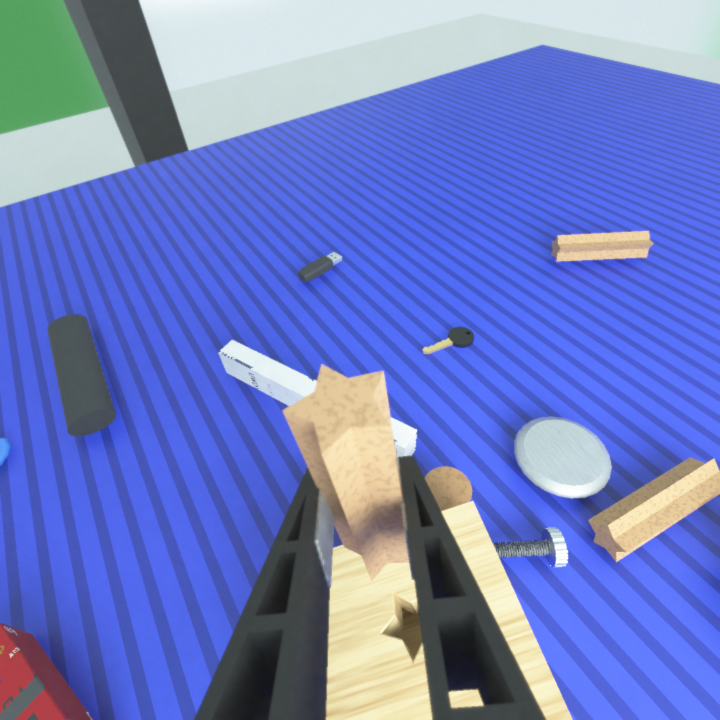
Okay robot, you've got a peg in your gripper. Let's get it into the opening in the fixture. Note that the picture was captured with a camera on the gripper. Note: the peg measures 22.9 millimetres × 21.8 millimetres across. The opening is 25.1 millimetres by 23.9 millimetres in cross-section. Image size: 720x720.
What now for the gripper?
Tilt the peg's back end 3.8° left, pivoting on its leading end. Roll it 10.9° counterclockwise, as seen from its back end. Move the peg 0.0028 m right and 0.0132 m toward the bottom of the picture. Then slide it straight in.
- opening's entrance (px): [411, 622]
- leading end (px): [379, 543]
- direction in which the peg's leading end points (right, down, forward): [0.15, 0.67, 0.73]
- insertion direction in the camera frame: [0.22, 0.64, 0.74]
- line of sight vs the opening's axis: 11.3°
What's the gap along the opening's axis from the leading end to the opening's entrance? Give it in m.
Can't tell exactly from nearly end-on: roughly 0.0490 to 0.0710 m. A look from the side would settle it.
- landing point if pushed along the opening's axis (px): [402, 587]
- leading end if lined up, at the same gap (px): [390, 586]
